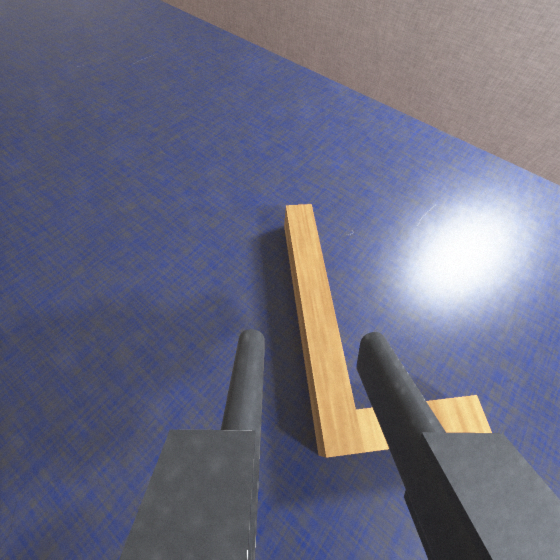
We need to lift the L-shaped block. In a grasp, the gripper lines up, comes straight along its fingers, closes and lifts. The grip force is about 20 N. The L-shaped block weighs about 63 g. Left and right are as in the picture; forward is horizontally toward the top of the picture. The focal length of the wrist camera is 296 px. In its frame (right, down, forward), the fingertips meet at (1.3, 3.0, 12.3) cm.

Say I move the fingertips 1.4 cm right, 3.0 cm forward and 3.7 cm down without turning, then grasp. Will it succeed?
No.
